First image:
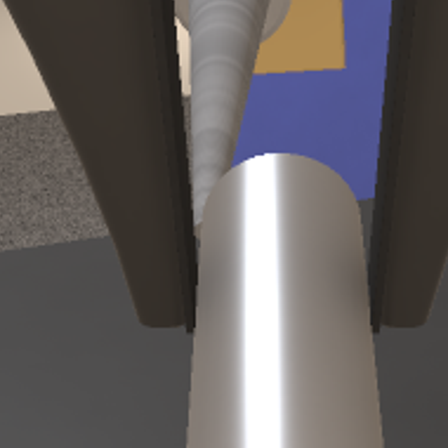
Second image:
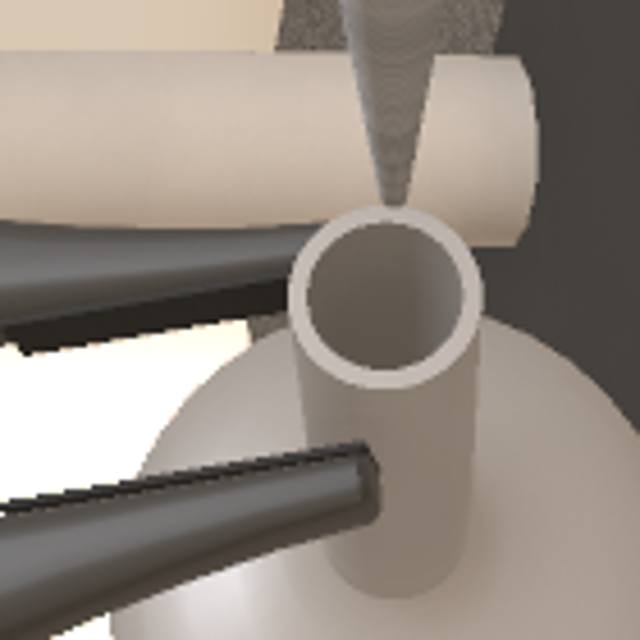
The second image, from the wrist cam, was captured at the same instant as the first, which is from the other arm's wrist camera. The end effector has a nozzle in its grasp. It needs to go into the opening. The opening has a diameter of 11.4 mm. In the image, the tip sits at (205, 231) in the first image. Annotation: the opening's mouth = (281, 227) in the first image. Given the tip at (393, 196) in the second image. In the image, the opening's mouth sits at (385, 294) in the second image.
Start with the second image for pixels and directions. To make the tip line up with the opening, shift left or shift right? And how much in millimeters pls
Left, 0.9 mm
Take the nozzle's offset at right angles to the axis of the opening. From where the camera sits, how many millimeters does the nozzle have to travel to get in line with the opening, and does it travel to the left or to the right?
0.9 mm, to the left
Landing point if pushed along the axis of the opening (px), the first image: (204, 241)
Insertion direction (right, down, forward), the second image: [0.01, 0.59, 0.81]
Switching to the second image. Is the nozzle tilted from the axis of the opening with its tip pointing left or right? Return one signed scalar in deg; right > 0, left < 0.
-1
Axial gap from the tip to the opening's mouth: 1.6 mm
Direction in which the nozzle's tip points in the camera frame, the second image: [0.00, 0.57, 0.82]
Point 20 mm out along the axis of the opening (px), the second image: (380, 171)
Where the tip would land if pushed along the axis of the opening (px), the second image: (393, 205)
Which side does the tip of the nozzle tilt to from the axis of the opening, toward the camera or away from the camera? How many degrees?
Away, 1°
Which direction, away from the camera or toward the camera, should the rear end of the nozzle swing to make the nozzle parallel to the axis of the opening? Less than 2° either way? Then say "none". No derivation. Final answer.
none
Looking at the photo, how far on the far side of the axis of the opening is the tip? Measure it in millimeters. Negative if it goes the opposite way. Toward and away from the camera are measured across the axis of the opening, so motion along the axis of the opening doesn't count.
7.0
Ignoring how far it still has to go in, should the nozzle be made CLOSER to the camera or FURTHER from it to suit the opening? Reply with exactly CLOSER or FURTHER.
CLOSER
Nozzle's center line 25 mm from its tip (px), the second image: (392, 33)
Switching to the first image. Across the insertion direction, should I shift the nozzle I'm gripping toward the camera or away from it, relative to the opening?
I should shift it toward the camera.
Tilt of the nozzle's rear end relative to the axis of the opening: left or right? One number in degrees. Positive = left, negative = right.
-1
